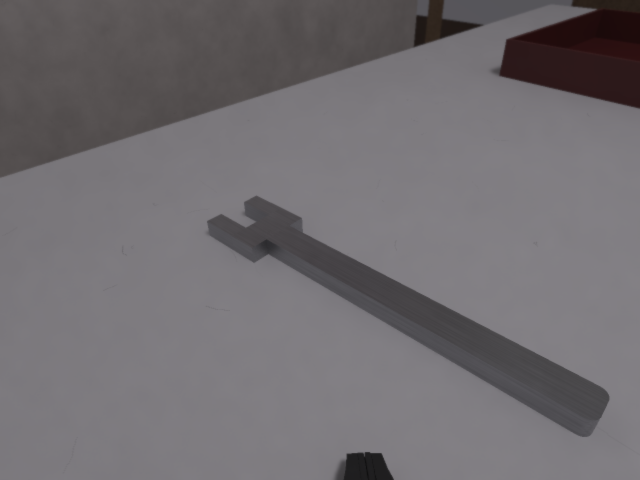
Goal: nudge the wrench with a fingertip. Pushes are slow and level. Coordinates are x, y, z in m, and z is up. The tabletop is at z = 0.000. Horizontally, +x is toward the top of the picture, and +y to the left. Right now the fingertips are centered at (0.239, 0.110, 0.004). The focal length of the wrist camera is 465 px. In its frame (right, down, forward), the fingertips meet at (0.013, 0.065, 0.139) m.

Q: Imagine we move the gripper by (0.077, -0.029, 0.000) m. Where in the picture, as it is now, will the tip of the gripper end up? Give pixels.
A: (417, 286)

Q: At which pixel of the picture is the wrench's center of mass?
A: (354, 281)

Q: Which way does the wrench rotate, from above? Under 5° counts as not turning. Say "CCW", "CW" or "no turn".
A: CCW
